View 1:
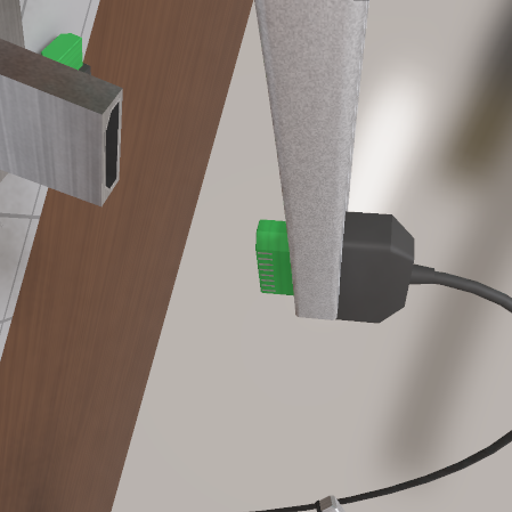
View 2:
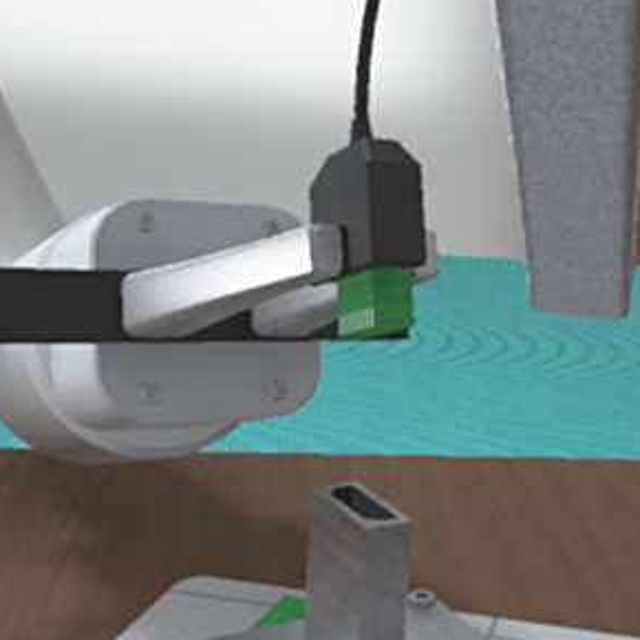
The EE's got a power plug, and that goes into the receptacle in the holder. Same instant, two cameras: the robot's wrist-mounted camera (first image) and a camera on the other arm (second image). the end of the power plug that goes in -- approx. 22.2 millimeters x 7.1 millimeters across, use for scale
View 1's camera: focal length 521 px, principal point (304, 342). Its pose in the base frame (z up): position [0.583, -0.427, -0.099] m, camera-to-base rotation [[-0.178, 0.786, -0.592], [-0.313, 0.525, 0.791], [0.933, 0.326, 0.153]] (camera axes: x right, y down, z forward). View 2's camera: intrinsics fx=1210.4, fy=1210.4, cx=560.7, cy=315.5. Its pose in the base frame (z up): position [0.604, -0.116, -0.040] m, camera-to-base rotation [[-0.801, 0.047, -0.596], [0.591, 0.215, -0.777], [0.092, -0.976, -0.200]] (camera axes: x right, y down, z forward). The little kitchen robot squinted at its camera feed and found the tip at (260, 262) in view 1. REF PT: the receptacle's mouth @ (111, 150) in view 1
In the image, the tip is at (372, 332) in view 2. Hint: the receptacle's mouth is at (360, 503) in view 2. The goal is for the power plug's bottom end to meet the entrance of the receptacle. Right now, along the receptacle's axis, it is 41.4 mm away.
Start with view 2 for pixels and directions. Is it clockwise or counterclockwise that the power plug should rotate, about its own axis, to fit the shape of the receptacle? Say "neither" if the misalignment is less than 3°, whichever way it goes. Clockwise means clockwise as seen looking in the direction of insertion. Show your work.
Across its tip, its midline runs from (356, 332) to (387, 332)
Matched to the receptacle, that would run from (356, 332) to (387, 332)
So it's rolled about 0°
Answer: neither
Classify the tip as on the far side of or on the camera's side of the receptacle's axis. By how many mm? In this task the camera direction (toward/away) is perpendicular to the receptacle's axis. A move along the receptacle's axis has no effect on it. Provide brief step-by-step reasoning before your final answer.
View 2: tip at (372, 332), receptacle at (360, 503)
View 1: tip at (260, 262), receptacle at (111, 150)
Let g be the gap along the axis, d the offset away from view 2's camera, and s the offset to the right in view 2
s ≈ 0.2 mm
In view 2 it looks 34.1 mm out along the axis: 0.93 g + 0.36 d = 34.1
In view 1 it looks 12.6 mm across the axis (down is positive): -0.98 d - 0.22 s = 12.6
Solving: g = 41.7 mm, d = -12.9 mm
Answer: camera's side, 12.9 mm
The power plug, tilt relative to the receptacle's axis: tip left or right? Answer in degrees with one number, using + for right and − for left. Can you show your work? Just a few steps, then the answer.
Tip at (372, 332)
30 mm back along its center line: (364, 186)
If it were straight, that would be at (381, 184)
The difference has a component of 17.5 px left
At about 5.05 px/mm, that's 17.5 / 5.05 = 3.5 mm
Its rear end leans asin(3.5 / 30) = 7° that way, so its tip points right
Answer: 7
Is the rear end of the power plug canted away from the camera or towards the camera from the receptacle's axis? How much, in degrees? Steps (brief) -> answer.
If it were straight, the power plug would be seen about 77° from end-on
It's seen about 96° from end-on
Its rear end leans 96 - 77 = 19° away from the camera, so its tip points towards the camera
Answer: away, 19°
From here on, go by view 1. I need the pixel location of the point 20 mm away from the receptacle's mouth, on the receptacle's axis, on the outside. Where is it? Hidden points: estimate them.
(193, 182)
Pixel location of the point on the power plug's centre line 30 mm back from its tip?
(377, 271)
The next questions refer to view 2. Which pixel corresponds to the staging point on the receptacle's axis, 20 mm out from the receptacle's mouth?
(366, 415)
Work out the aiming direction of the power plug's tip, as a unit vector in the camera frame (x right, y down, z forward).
[0.07, 0.99, -0.10]
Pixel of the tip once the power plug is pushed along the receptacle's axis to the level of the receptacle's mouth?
(360, 526)
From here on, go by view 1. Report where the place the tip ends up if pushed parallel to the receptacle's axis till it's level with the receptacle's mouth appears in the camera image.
(100, 203)
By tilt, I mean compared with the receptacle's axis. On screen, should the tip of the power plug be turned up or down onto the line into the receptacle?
up
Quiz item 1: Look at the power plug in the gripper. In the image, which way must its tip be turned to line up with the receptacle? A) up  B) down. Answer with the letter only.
A
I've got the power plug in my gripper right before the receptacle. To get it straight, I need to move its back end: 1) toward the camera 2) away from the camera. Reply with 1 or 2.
2
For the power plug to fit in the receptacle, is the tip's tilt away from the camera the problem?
Yes
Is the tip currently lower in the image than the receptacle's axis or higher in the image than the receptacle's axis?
lower
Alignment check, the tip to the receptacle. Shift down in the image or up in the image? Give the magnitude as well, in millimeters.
up, 12.5 mm
